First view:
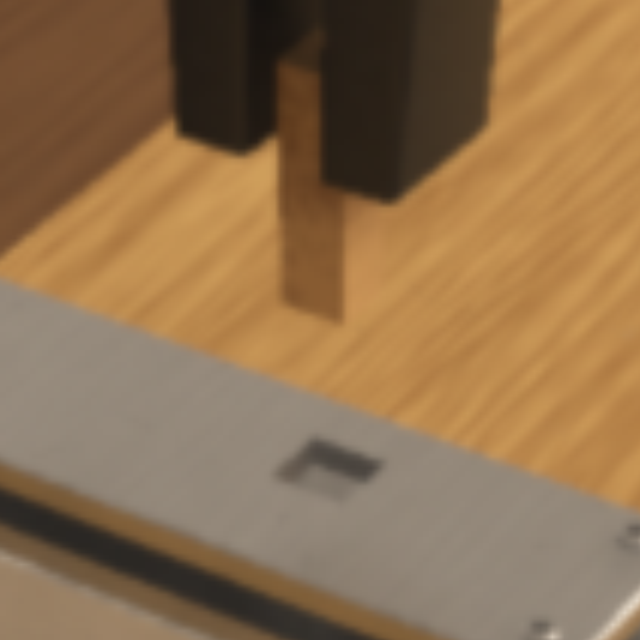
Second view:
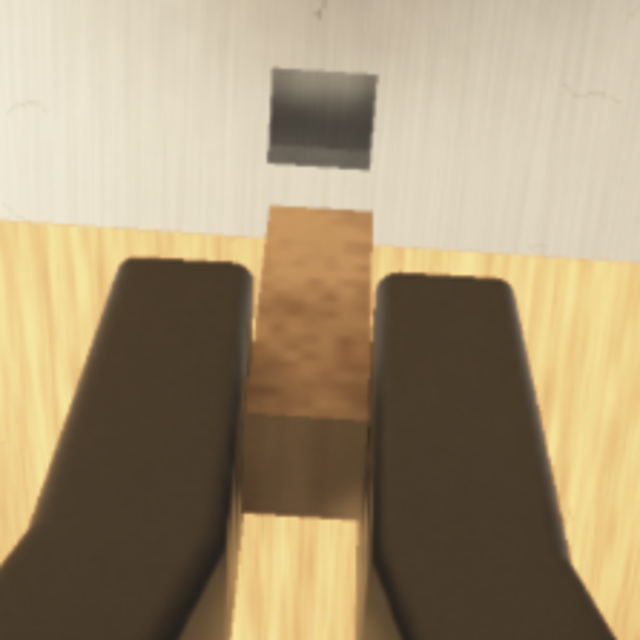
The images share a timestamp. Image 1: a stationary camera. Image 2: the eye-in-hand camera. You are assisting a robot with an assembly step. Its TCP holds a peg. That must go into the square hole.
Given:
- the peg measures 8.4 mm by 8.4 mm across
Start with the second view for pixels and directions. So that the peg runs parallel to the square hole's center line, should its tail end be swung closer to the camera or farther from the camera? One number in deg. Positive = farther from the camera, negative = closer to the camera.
3

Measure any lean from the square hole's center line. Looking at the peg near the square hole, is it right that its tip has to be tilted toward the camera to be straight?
Yes

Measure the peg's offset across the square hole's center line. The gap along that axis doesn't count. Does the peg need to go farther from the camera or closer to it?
Closer to the camera, by 0.8 mm.

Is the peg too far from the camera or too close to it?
Too far from the camera, by 0.8 mm.
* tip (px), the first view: [332, 296]
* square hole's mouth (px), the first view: [328, 470]
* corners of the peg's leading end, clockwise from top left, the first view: [280, 303], [319, 267], [384, 289], [345, 326]
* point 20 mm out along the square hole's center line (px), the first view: [331, 321]
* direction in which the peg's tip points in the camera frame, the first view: [0.06, 0.88, 0.48]
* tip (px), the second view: [318, 254]
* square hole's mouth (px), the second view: [321, 120]
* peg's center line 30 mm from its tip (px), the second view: [304, 456]
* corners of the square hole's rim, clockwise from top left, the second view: [271, 67], [378, 74], [370, 170], [266, 163]
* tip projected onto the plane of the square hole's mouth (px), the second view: [326, 128]
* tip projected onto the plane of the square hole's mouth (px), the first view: [329, 465]
